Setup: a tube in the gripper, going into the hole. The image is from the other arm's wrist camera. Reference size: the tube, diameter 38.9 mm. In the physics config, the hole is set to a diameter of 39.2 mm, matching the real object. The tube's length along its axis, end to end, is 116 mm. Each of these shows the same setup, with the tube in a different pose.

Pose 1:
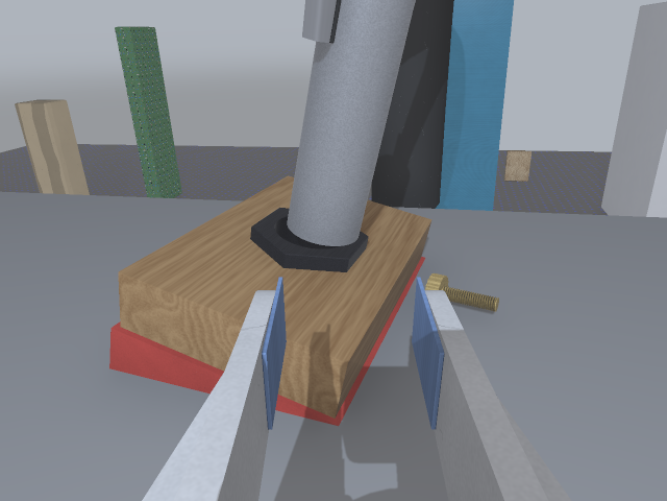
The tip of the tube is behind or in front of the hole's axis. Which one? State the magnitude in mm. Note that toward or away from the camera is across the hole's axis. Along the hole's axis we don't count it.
4 mm behind

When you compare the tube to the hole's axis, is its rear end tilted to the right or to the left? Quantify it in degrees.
1° right

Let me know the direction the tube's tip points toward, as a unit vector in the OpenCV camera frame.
[-0.19, 0.86, 0.47]

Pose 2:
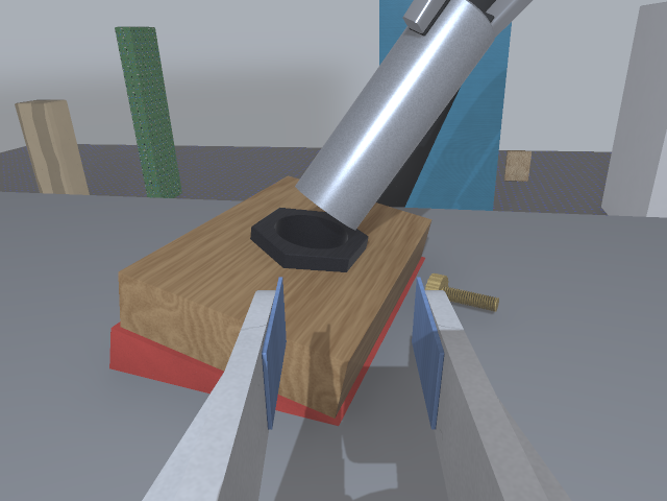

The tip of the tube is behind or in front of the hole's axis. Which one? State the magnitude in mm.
4 mm behind

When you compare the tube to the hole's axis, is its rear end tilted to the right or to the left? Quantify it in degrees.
26° right

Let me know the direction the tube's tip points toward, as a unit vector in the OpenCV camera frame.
[-0.59, 0.80, 0.13]

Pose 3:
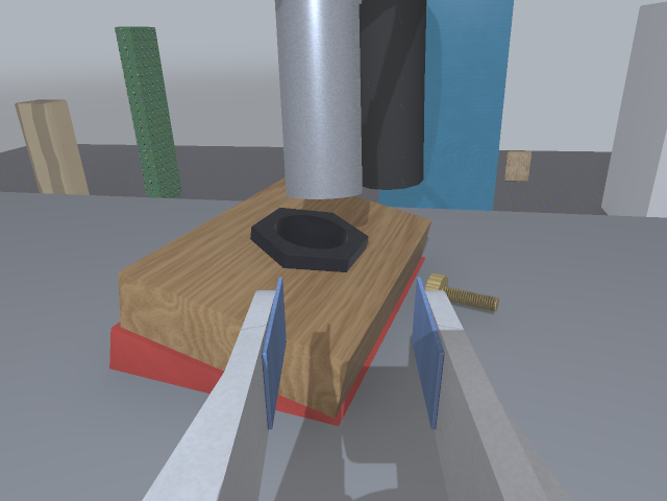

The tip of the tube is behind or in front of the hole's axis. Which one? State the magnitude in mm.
3 mm behind

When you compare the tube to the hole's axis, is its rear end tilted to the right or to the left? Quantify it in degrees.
12° left

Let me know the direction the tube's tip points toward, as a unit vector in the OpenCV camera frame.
[0.03, 0.96, 0.27]

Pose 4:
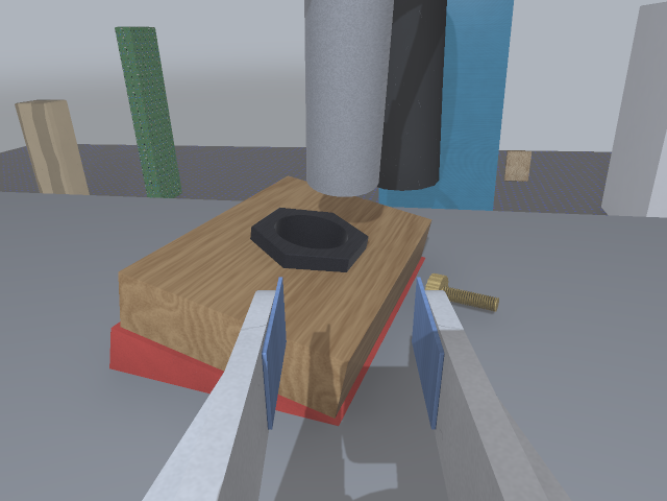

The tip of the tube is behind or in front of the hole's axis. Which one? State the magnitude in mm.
18 mm behind

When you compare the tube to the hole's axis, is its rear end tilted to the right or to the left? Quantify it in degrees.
8° left

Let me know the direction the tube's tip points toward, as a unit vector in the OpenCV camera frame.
[-0.03, 0.81, 0.59]

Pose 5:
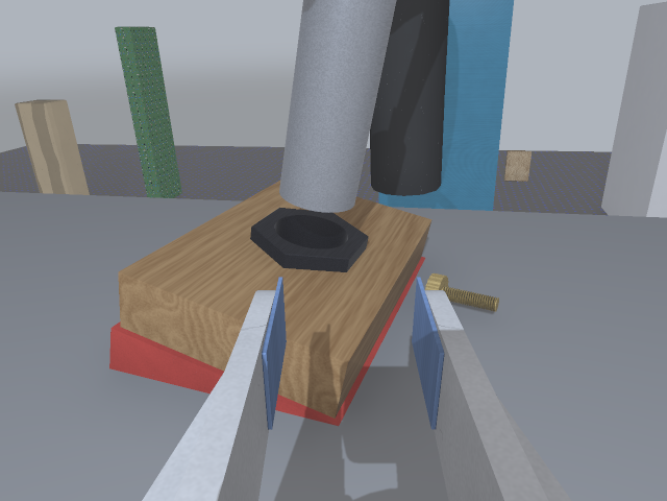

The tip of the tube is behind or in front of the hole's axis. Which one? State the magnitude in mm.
0 mm

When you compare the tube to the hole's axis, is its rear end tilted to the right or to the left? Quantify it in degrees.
0°

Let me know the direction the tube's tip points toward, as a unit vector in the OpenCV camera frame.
[-0.17, 0.87, 0.46]

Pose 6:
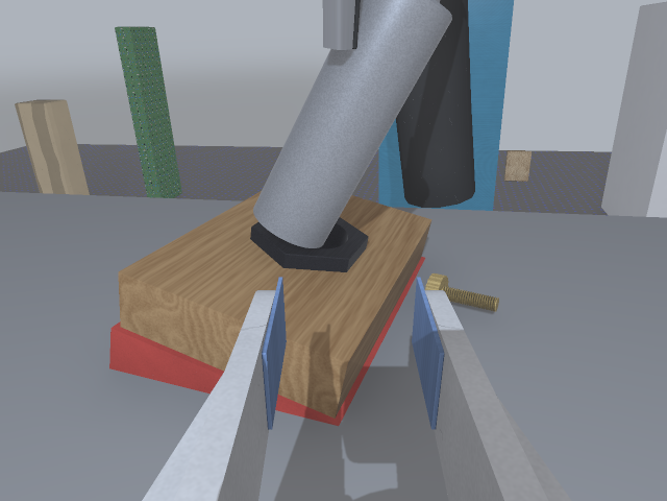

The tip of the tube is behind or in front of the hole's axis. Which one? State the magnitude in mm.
12 mm in front

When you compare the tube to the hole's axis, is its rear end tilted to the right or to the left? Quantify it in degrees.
18° right

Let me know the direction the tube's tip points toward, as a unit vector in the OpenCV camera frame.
[-0.47, 0.79, 0.38]

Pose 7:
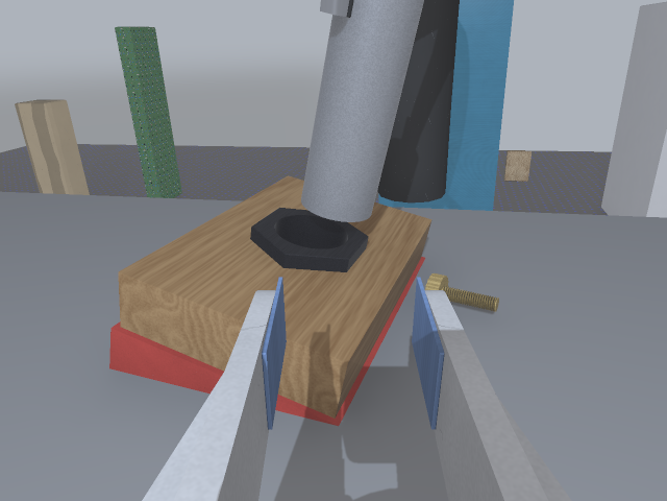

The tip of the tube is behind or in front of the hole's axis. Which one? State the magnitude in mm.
13 mm behind

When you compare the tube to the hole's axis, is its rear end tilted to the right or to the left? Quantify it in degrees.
1° right

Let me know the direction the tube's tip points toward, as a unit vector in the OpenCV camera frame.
[-0.19, 0.87, 0.46]

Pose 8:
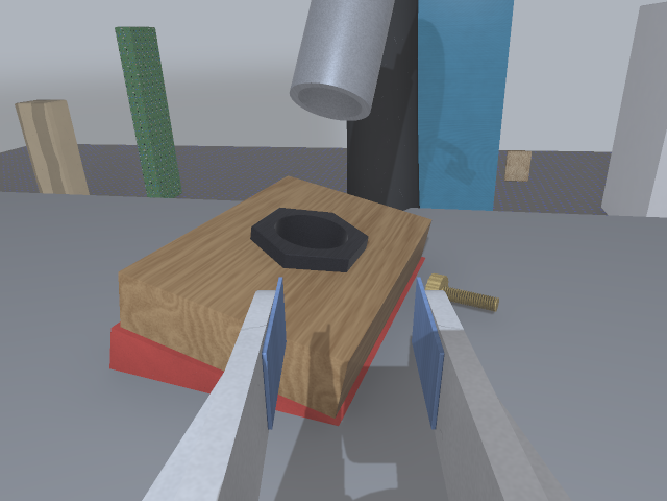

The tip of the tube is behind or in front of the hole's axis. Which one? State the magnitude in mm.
3 mm behind

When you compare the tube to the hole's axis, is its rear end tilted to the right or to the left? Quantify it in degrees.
3° right

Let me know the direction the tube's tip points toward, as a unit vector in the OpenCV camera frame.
[-0.21, 0.97, -0.10]
